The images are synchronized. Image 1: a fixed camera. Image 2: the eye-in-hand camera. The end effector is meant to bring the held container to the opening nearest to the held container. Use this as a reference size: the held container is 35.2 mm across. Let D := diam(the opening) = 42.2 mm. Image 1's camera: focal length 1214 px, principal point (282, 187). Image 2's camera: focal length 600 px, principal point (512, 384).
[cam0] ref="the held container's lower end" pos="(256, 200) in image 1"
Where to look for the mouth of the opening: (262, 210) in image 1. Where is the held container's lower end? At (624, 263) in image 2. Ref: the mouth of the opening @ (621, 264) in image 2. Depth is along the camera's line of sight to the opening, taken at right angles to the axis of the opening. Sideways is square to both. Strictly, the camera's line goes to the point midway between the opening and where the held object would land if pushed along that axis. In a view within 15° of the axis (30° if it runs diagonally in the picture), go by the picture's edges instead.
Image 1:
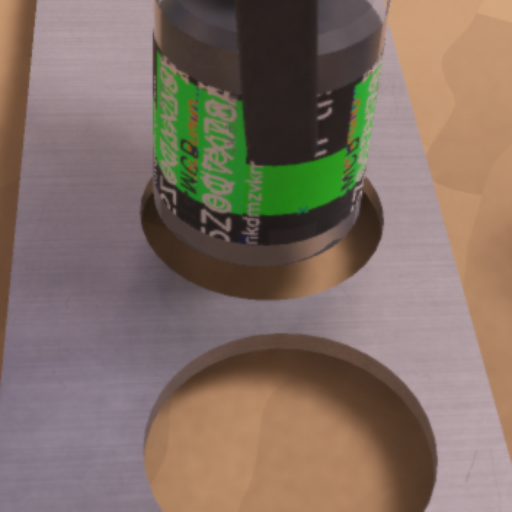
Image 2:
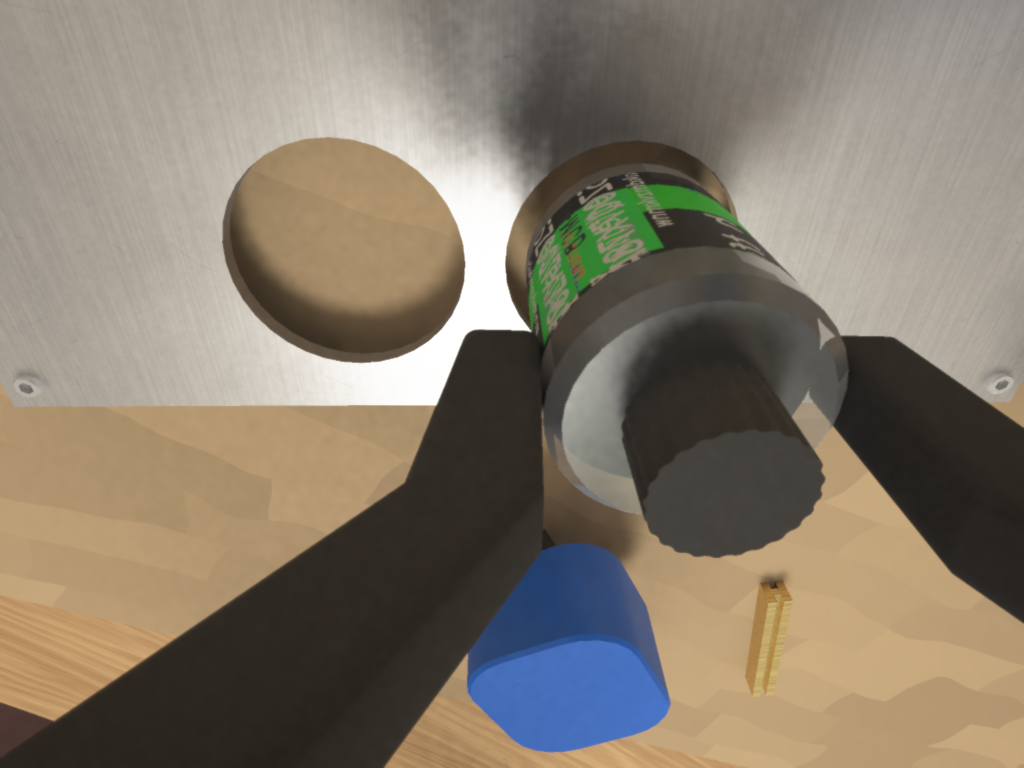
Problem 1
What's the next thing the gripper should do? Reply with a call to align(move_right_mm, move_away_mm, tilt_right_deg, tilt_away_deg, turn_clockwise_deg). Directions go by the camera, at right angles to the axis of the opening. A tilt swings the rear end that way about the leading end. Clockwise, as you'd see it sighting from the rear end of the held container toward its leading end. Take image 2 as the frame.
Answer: align(-0.5, 0.9, 0, 0, 0)
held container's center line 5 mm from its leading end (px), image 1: (258, 178)
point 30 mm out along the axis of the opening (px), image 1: (272, 70)
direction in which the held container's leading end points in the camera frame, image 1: [-0.07, 0.74, 0.67]
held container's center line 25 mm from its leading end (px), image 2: (657, 335)
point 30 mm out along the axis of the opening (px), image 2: (660, 350)
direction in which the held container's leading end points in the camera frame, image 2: [-0.03, -0.57, 0.82]
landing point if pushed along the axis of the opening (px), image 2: (622, 258)
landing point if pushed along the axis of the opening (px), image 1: (256, 210)
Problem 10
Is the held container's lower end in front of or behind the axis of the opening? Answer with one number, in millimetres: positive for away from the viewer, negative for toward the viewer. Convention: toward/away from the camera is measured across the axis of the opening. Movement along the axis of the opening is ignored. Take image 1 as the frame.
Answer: -0.1
